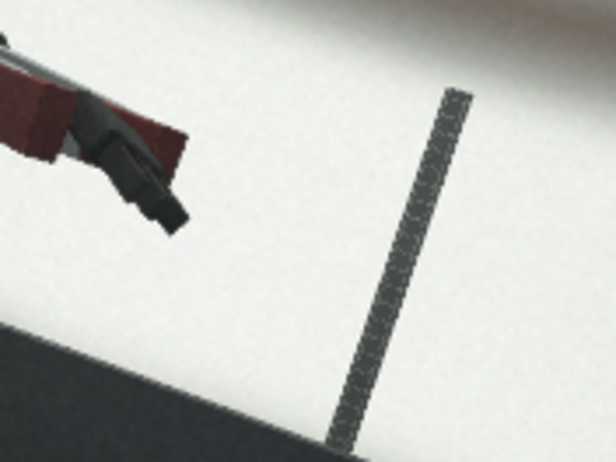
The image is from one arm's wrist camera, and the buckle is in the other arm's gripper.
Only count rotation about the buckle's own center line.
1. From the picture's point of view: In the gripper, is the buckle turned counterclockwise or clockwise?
Clockwise

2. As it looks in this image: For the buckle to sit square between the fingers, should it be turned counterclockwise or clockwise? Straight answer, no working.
Counterclockwise

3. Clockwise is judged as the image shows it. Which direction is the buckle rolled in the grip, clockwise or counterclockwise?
Clockwise
